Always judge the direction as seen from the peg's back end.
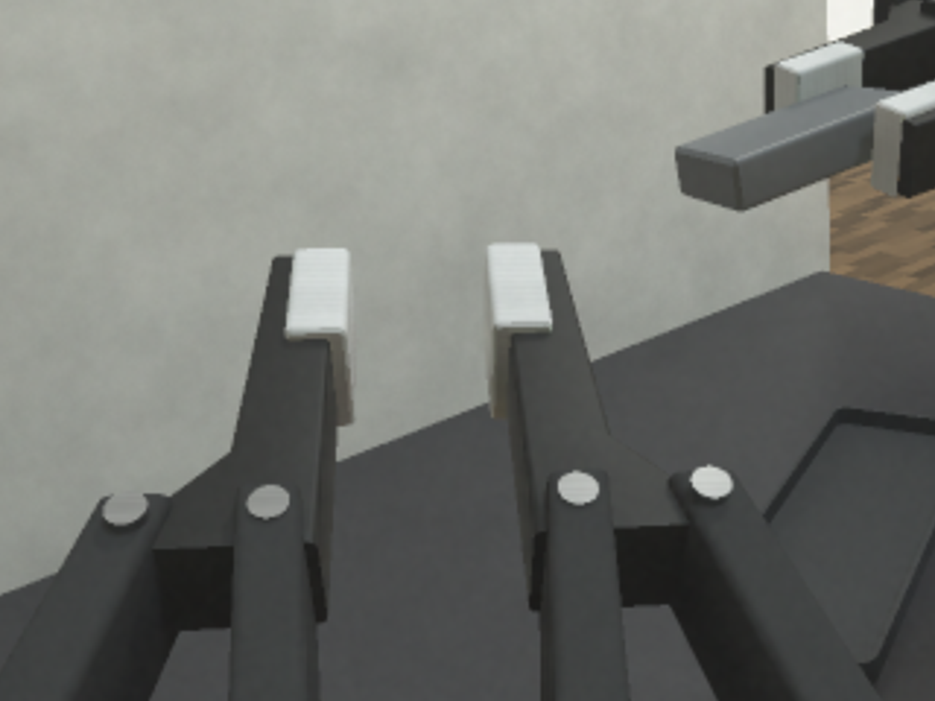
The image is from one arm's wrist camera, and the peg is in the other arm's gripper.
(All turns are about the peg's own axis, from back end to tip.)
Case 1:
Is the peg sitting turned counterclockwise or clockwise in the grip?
Clockwise

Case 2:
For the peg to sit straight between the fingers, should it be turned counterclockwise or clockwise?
Counterclockwise

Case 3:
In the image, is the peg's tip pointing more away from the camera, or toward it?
Toward
